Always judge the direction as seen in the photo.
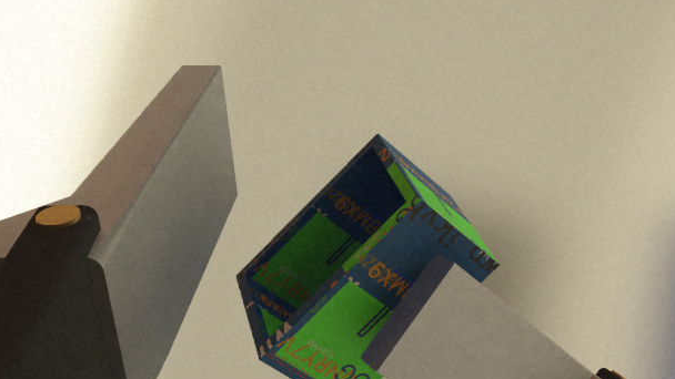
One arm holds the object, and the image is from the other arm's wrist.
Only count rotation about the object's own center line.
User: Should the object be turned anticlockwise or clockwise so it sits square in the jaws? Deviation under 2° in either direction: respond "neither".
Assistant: Anticlockwise
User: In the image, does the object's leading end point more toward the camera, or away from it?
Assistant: Toward
